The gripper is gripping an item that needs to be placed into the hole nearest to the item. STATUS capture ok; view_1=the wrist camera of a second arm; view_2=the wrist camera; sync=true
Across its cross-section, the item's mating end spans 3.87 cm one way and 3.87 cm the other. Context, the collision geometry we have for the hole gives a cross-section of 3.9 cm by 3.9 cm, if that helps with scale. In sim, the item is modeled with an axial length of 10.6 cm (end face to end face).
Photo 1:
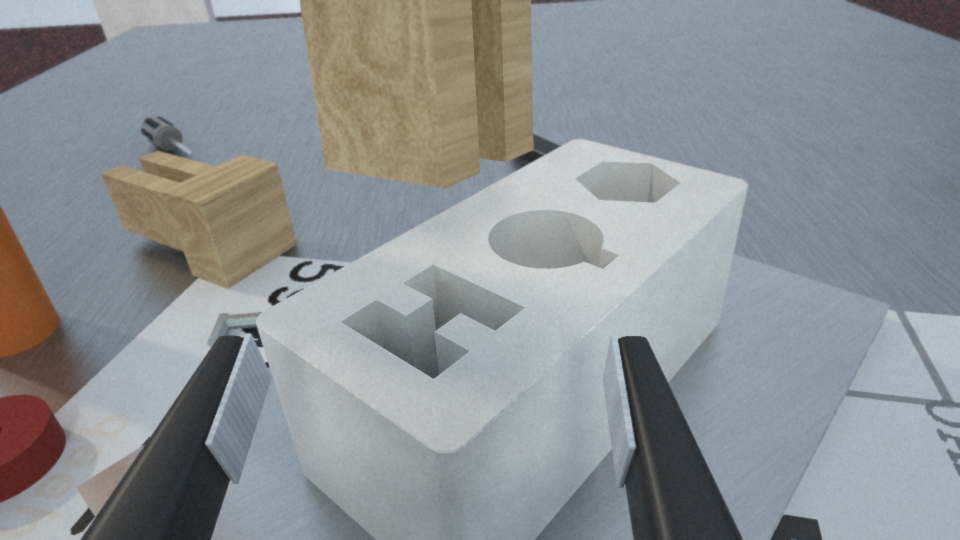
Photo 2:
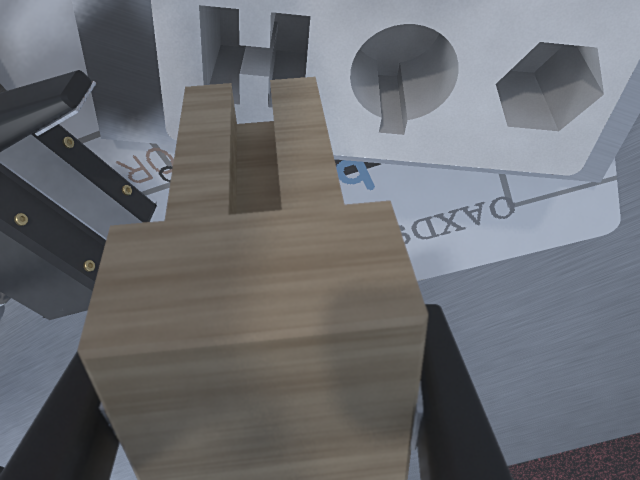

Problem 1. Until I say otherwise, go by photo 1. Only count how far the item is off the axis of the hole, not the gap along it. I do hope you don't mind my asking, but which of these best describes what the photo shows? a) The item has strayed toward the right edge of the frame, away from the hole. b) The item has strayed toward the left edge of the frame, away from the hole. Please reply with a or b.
a
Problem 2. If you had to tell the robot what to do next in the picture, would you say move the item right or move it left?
I'd say move it left.
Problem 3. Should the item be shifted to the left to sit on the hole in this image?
Yes
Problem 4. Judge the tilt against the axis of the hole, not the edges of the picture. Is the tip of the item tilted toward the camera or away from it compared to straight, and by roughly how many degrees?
Toward the camera, 9°
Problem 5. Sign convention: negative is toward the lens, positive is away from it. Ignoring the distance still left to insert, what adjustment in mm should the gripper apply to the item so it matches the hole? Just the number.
-4.1
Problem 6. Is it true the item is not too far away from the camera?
No
